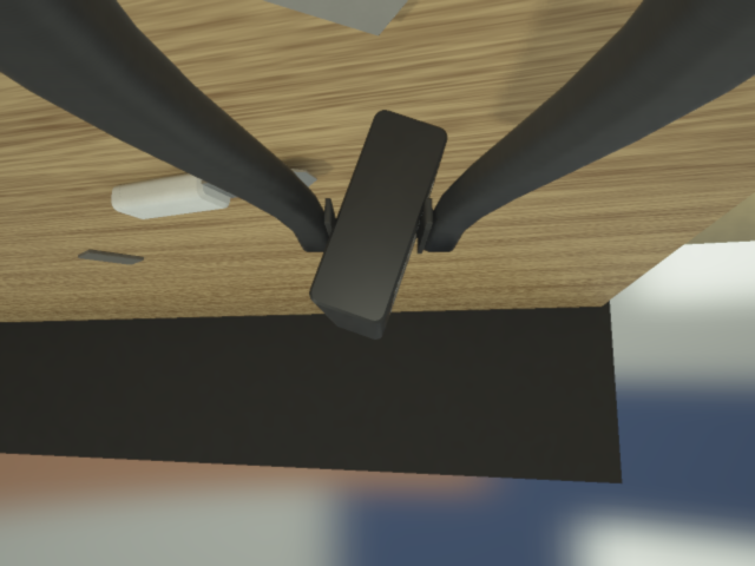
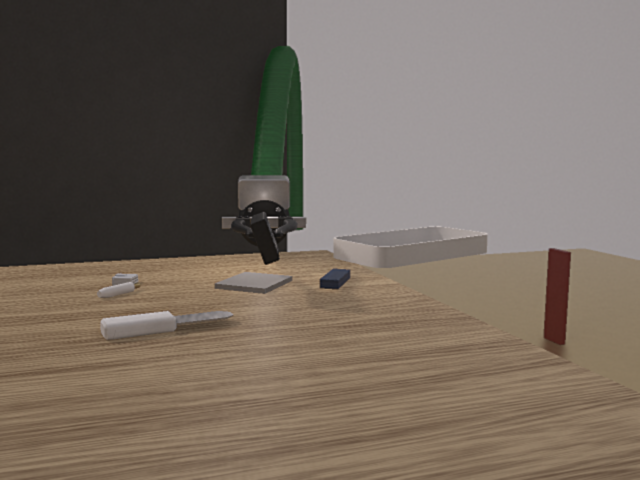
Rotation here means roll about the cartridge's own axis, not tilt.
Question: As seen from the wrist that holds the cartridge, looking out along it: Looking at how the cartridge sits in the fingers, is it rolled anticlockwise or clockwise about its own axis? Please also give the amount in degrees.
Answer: Clockwise, 19°
